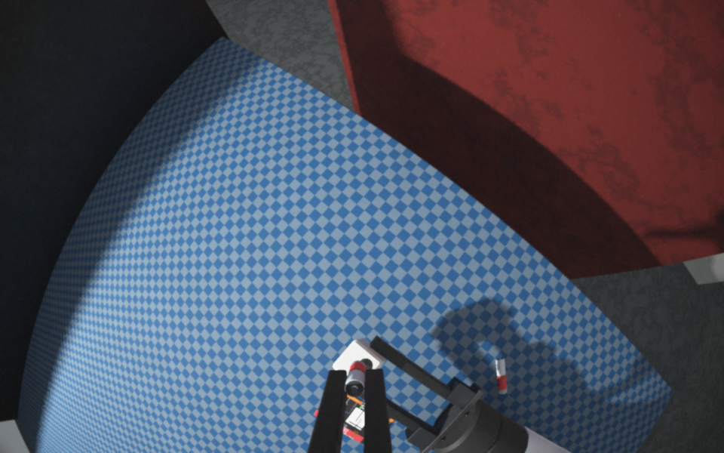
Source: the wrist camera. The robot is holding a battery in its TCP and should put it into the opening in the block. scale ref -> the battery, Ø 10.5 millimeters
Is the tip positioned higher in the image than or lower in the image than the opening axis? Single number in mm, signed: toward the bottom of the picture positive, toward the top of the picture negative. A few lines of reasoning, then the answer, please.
Tip at [357, 367], opening at [365, 365]
Gap along the axis ≈ 56.1 mm
Pushed straight in, it lands at [373, 356]
Its miss has a component of 8.7 px toward the top of the picture
Scale that way ≈ 1.14 px/mm
Offset = 8.7 / 1.14 = 7.6 mm
So: -7.6

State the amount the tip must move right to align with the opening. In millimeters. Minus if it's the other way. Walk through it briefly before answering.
Tip at [357, 367], opening at [365, 365]
Gap along the axis ≈ 56.1 mm
Pushed straight in, it lands at [373, 356]
Its miss has a component of 7.2 px right
Scale that way ≈ 1.17 px/mm
Offset = 7.2 / 1.17 = 6.2 mm
So: -6.2

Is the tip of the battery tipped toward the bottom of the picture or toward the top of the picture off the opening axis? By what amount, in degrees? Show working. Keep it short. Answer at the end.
Tip at [357, 367]
30 mm back along its center line: [355, 380]
If it were straight, that would be at [345, 376]
The difference has a component of 4.5 px toward the bottom of the picture
At about 1.67 px/mm, that's 4.5 / 1.67 = 2.7 mm
Its tail end leans asin(2.7 / 30) = 5° that way, so its tip points toward the top of the picture
So: up, 5 degrees

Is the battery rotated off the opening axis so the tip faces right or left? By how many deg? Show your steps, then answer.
Tip at [357, 367]
30 mm back along its center line: [355, 380]
If it were straight, that would be at [345, 376]
The difference has a component of 9.7 px right
At about 1.73 px/mm, that's 9.7 / 1.73 = 5.6 mm
Its tail end leans asin(5.6 / 30) = 11° that way, so its tip points left
So: left, 11 degrees

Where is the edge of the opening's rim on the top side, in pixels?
[365, 358]

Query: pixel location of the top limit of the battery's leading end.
[357, 360]

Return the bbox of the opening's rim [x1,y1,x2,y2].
[358, 358, 373, 372]

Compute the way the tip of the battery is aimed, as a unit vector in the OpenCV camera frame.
[0.02, 0.23, 0.97]

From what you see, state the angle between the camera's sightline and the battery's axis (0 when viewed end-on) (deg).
15 degrees

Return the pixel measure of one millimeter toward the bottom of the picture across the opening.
1.1

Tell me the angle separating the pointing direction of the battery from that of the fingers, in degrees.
12 degrees

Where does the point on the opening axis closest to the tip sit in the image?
[348, 377]
